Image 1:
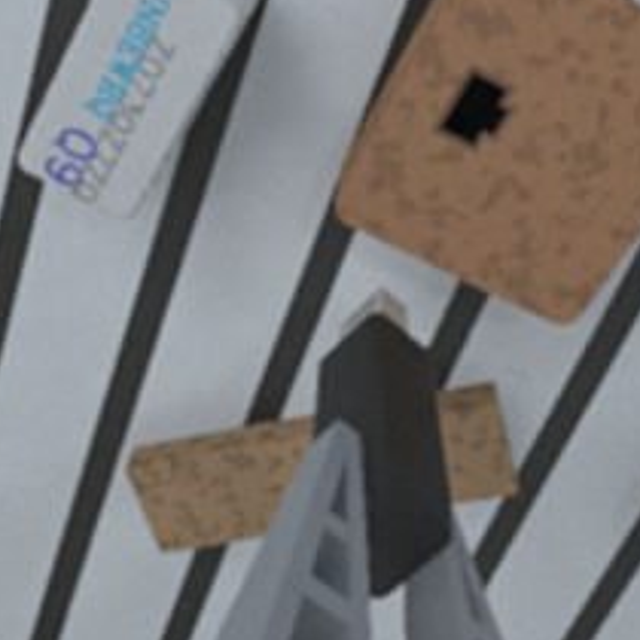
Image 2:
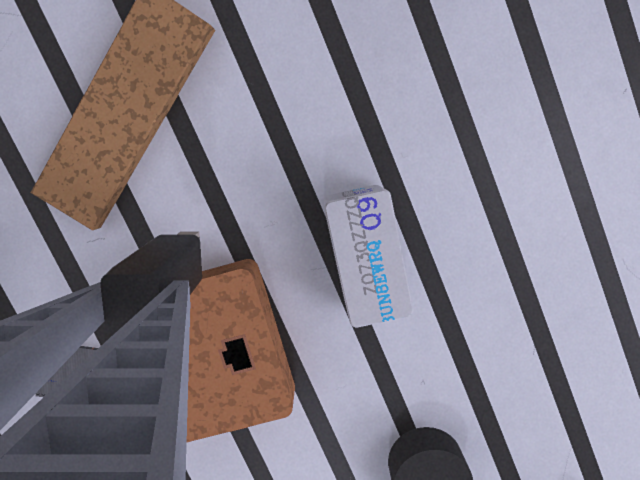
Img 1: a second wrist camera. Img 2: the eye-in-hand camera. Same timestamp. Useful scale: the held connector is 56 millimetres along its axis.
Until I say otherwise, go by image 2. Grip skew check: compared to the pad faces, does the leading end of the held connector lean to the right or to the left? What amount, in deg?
0°

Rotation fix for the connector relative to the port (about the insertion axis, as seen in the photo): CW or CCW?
CCW

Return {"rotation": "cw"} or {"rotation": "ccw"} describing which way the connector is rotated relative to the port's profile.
{"rotation": "cw"}

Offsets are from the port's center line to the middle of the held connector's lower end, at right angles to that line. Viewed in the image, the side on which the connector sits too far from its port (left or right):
Left

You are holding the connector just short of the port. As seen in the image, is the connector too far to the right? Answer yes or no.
No

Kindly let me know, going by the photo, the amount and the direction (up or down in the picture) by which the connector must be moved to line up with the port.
Down, 42.0 mm

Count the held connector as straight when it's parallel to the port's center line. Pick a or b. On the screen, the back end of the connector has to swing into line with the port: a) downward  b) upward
b

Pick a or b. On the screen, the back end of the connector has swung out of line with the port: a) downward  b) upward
a

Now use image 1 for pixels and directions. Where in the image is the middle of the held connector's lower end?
x=372, y=315

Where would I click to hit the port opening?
x=473, y=109

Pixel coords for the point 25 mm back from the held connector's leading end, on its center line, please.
x=375, y=394

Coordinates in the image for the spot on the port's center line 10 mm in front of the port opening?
x=479, y=128

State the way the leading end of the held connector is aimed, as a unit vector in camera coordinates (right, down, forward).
[-0.01, -0.30, 0.95]

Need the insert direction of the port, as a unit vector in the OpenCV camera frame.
[0.03, -0.34, 0.94]

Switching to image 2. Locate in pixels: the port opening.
x=238, y=354

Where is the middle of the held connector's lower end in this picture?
x=191, y=247

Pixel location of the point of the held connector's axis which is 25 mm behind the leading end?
x=170, y=267

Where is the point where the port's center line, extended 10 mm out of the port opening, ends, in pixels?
x=233, y=366

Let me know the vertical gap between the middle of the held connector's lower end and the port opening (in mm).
4.4

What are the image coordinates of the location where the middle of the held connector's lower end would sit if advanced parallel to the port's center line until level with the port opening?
x=194, y=244

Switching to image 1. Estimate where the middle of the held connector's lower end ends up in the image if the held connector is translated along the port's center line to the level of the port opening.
x=373, y=302
